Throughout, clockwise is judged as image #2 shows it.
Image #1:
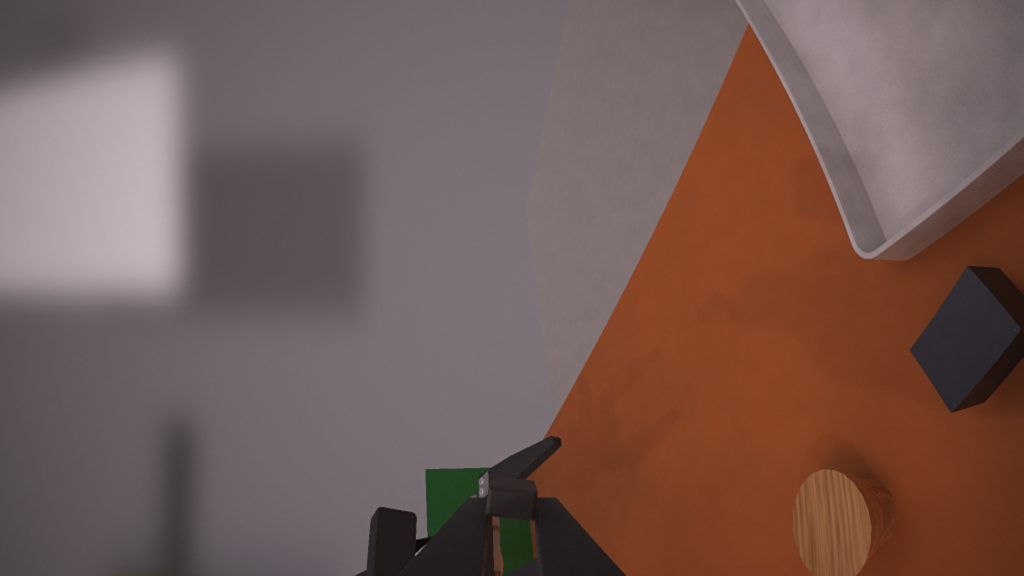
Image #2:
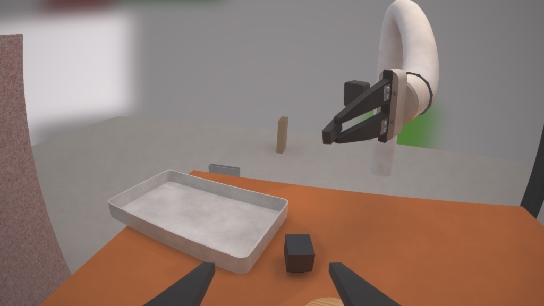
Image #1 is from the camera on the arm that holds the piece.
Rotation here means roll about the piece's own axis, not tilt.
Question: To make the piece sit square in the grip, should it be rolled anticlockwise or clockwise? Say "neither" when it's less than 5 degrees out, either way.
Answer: Clockwise
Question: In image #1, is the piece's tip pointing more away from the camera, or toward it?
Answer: Away
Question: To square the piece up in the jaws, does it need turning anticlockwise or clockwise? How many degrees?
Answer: 6 degrees clockwise
